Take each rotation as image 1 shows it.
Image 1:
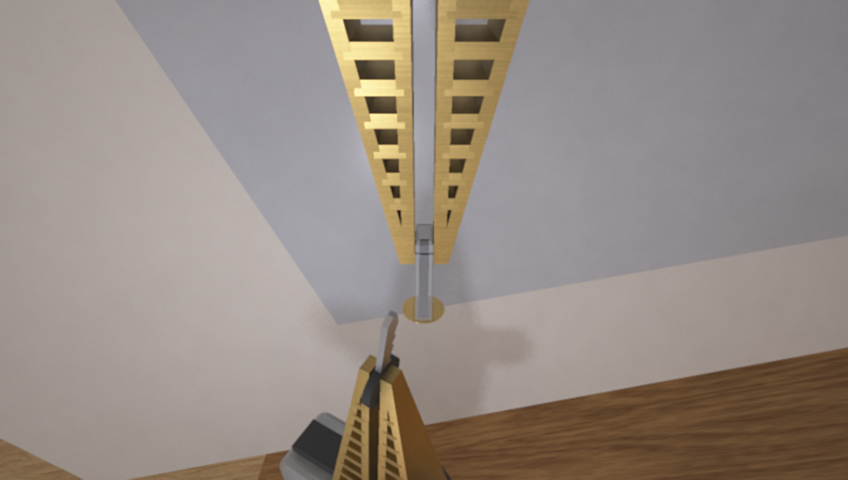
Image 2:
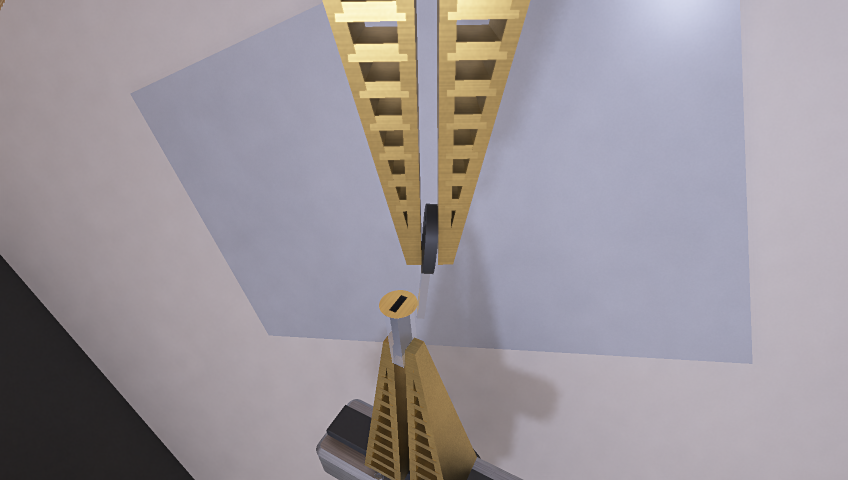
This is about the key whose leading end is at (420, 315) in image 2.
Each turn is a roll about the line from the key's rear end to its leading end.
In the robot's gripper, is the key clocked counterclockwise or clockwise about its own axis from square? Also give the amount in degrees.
0°
